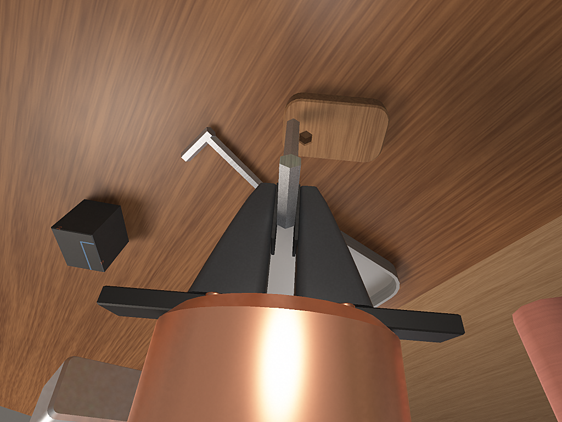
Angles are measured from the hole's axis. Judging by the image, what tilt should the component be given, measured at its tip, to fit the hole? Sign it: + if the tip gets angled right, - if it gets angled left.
4°
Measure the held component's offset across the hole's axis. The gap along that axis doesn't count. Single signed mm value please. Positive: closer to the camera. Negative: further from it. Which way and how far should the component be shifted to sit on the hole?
-9.4
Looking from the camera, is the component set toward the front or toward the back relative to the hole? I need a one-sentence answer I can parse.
It is set toward the front.
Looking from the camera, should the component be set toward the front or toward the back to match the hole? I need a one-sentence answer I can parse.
It should be set toward the back.
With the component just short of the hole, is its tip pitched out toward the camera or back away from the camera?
Out toward the camera
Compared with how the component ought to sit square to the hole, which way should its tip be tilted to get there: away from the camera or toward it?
Away from the camera
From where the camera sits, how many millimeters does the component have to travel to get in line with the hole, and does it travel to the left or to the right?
8.4 mm, to the right
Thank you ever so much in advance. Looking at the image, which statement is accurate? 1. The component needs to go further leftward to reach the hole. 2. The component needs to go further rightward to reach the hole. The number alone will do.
2
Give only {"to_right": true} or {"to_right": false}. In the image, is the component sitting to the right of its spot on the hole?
{"to_right": false}
